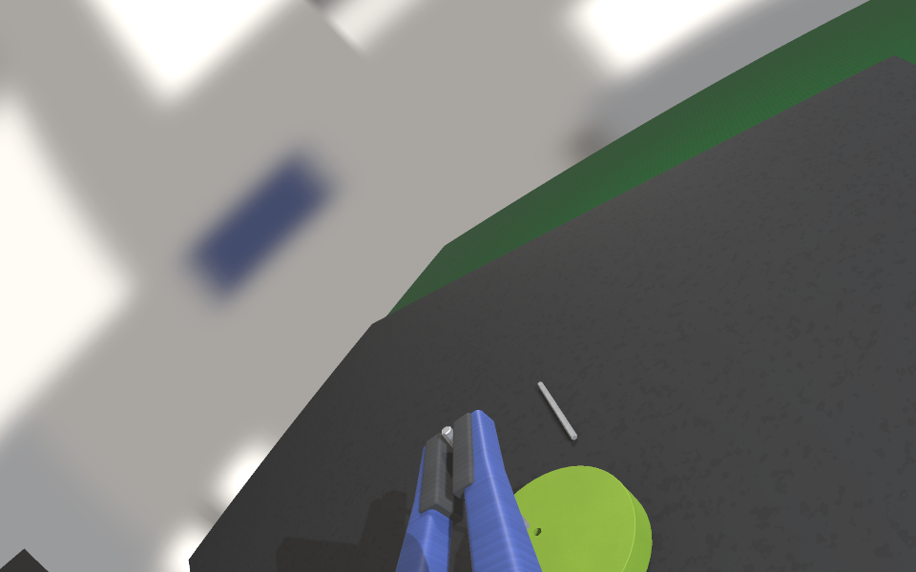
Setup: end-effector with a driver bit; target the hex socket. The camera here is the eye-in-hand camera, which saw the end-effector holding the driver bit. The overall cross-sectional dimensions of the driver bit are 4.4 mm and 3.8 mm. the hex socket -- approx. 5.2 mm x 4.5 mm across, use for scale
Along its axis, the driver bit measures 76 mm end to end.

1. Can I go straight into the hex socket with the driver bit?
No. Swing the driver bit's back end 8° toward the bottom of the picture and 9° away from the viewer, pivoting on its tip. Shift the driver bit 1 mm toward the top of the picture and 2 mm away from the viewer. Then guide it straight in.
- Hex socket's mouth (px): (537, 531)
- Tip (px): (526, 526)
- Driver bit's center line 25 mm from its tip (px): (504, 501)
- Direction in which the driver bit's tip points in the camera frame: [0.48, 0.81, 0.33]
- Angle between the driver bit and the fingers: 87°
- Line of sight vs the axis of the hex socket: 43°
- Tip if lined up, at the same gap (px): (525, 523)
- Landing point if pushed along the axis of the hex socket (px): (537, 534)
